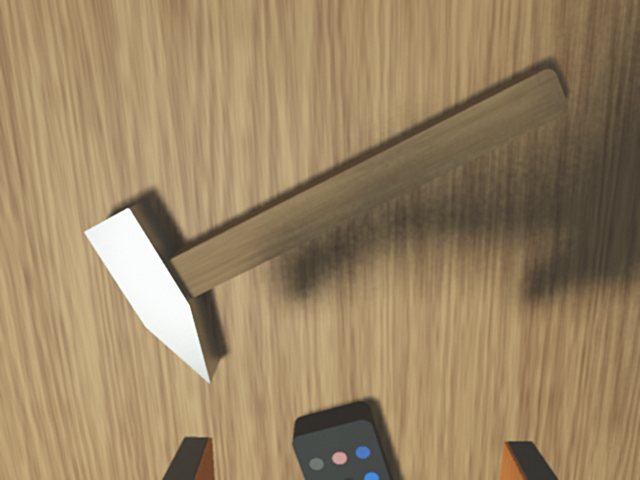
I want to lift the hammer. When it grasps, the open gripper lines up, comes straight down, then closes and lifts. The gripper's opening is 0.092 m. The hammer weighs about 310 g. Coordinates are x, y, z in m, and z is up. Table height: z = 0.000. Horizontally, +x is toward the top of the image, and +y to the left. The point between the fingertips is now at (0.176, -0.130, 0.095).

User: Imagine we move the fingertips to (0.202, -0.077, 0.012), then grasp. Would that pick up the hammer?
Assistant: No

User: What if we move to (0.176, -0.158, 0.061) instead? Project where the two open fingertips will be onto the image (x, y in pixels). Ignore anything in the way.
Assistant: (305, 399) and (546, 401)
